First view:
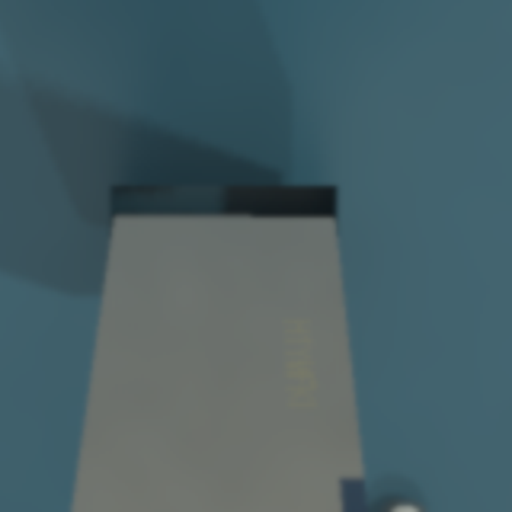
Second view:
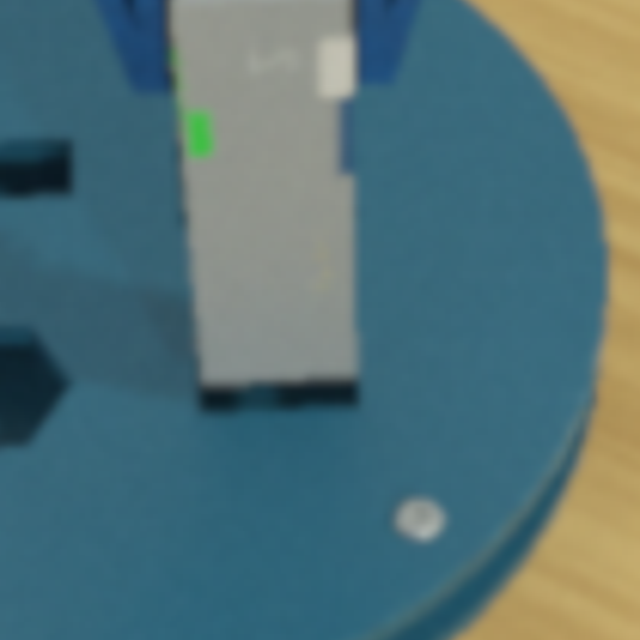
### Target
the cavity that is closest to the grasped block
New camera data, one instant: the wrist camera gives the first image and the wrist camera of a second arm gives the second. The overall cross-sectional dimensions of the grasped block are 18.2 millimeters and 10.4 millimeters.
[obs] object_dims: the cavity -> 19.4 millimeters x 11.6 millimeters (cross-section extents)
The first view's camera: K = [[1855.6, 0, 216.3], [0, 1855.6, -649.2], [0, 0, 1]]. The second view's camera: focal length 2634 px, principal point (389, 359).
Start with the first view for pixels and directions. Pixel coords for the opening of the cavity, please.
(224, 253)
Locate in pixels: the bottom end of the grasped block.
(224, 273)
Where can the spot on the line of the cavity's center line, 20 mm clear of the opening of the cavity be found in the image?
(225, 382)
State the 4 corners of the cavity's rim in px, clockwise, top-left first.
(110, 185), (337, 185), (337, 321), (110, 321)
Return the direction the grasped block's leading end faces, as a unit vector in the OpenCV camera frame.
[0.01, 0.01, 1.00]
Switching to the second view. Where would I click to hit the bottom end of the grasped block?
(277, 351)
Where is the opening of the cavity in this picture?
(277, 372)
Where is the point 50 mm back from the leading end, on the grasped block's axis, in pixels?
(263, 60)
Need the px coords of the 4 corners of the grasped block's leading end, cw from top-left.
(208, 328), (342, 320), (346, 374), (210, 382)
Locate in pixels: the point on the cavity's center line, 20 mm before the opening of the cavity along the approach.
(274, 267)
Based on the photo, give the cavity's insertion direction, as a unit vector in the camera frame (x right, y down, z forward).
[-0.02, 0.61, 0.79]
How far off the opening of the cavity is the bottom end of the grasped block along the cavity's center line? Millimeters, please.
4 mm
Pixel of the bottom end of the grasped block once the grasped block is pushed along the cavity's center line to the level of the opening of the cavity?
(277, 371)
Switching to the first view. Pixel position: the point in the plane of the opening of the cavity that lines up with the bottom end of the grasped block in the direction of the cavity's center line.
(224, 251)
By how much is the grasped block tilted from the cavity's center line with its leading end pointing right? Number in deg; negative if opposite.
+1
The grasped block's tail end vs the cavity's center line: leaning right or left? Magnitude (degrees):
left, 1 degree
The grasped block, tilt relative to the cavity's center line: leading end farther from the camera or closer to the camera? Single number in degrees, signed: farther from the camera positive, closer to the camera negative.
0
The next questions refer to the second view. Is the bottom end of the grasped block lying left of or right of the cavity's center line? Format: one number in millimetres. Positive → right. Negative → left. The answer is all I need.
0
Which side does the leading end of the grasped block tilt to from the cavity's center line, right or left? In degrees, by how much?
right, 1 degree
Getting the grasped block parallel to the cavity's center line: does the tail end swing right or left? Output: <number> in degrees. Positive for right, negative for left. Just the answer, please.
+1
